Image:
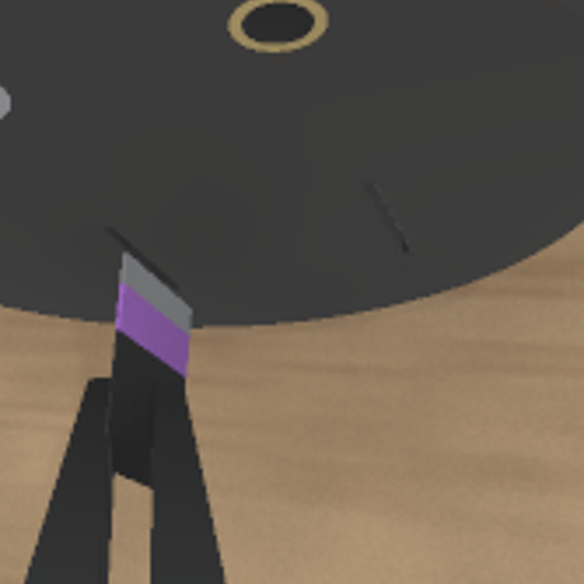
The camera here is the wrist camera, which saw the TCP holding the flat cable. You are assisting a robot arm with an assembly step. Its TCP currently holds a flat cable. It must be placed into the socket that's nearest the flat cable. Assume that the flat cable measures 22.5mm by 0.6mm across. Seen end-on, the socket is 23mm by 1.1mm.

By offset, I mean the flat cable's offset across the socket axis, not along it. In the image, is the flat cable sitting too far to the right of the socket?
Yes
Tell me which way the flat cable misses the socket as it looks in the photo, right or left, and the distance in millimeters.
Right, 2.2 millimeters
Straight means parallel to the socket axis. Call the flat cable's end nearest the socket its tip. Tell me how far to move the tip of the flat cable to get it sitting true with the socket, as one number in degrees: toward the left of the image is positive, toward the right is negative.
4.6°
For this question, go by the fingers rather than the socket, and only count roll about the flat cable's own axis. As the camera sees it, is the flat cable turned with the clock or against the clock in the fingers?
against
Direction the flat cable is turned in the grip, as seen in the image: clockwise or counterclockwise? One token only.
counterclockwise
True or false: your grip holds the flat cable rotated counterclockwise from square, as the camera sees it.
True
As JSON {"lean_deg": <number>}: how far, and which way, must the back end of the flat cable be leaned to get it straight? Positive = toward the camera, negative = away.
{"lean_deg": 2.0}
